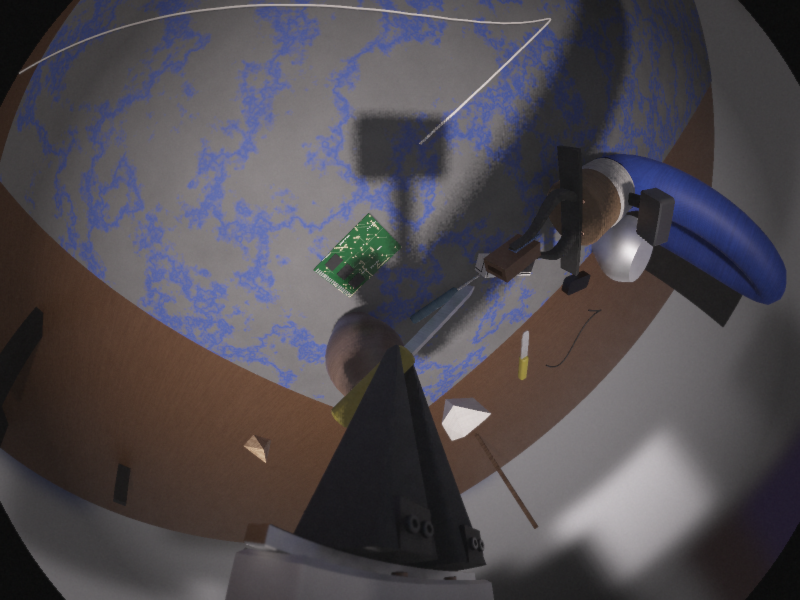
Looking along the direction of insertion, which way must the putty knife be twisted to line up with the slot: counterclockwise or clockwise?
clockwise
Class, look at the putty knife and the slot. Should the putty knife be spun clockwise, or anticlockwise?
clockwise
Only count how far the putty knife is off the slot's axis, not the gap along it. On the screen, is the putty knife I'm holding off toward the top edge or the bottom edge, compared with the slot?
top
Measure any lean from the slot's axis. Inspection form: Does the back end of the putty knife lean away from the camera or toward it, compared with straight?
The back end leans 4° toward the camera.
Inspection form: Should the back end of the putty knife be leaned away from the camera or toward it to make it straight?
The back end should be leaned 4° away from the camera.
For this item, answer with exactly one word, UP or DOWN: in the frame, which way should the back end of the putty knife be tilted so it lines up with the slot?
UP
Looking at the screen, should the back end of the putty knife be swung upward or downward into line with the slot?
upward
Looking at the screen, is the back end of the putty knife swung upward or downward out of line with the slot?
downward
